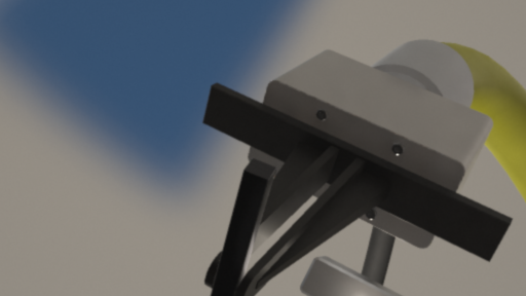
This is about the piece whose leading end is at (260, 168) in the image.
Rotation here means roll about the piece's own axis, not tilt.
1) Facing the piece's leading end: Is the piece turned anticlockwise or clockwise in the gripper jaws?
Anticlockwise
